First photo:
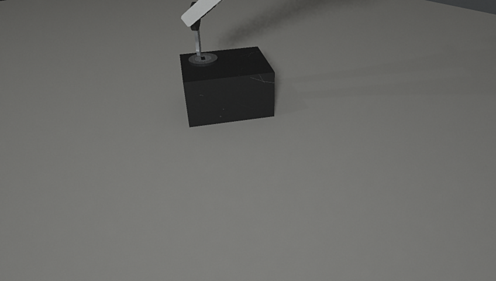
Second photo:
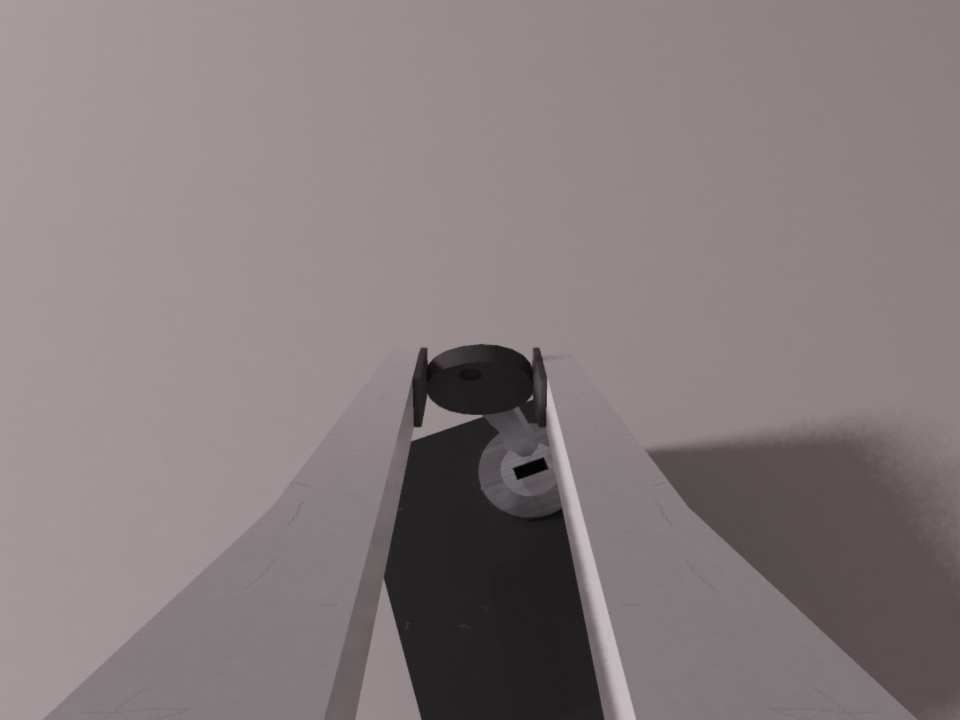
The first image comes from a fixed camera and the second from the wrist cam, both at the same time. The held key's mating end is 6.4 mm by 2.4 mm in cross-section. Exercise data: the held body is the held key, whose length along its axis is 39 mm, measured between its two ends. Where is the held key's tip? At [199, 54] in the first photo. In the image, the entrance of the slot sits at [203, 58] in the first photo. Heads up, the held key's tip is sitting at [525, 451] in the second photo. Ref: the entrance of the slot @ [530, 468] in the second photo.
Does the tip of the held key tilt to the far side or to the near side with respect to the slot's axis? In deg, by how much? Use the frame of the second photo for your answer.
3 degrees to the far side
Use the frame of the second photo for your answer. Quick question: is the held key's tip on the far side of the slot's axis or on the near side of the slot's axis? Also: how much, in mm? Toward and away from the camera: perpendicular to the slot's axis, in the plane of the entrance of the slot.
3 mm to the far side
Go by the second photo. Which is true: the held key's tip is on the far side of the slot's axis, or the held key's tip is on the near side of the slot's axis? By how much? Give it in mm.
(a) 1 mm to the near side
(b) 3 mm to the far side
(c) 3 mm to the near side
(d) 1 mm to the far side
b
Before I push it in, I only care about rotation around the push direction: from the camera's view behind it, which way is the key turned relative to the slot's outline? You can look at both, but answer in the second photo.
Clockwise
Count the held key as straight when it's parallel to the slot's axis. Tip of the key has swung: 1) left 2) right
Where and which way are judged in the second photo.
2
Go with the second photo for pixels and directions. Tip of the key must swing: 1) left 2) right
1
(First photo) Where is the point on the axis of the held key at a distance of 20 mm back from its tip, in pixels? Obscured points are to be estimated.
[196, 30]
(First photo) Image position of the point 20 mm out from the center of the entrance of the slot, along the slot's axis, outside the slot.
[200, 31]
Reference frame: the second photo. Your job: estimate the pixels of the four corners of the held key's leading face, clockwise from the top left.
[521, 446], [530, 444], [530, 455], [521, 457]
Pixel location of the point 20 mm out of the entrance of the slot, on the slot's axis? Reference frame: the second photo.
[524, 418]
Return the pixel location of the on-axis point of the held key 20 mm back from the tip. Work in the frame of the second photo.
[497, 407]
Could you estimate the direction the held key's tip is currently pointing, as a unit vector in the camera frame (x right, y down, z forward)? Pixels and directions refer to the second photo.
[0.31, 0.49, 0.81]
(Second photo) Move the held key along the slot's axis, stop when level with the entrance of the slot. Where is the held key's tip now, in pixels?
[526, 457]
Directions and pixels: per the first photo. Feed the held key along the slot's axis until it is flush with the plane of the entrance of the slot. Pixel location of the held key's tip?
[199, 58]
